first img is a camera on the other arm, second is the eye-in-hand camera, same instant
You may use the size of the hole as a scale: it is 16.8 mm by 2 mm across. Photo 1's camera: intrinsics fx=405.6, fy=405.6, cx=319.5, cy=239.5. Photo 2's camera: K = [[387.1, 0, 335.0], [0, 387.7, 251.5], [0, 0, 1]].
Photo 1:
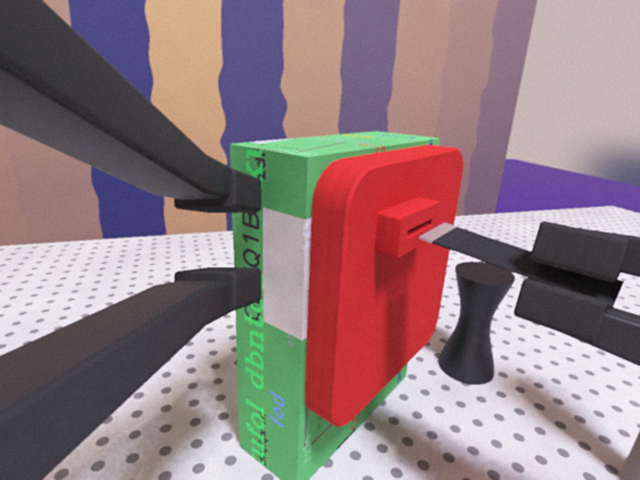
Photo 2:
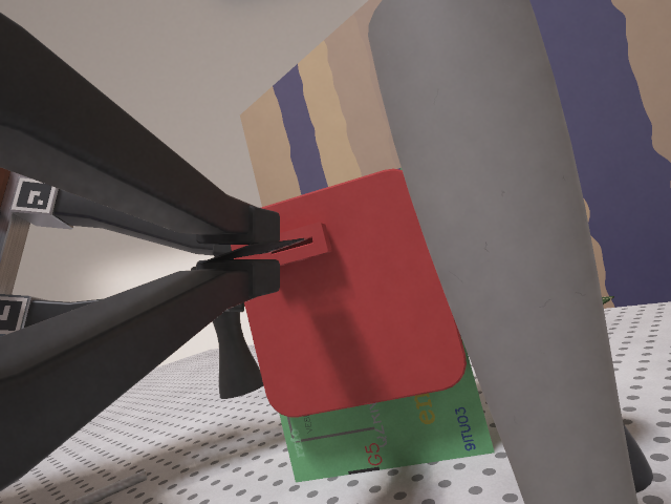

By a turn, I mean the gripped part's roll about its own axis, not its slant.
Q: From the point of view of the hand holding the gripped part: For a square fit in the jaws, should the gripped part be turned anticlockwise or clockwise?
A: Clockwise
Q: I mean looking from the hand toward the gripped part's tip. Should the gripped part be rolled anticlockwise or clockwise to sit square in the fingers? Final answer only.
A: Clockwise
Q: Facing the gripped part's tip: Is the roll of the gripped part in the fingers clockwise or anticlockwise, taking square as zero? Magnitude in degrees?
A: 18° clockwise
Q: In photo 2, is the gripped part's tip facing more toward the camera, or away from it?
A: Away
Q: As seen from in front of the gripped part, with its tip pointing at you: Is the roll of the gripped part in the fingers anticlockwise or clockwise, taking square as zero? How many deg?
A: 18° clockwise
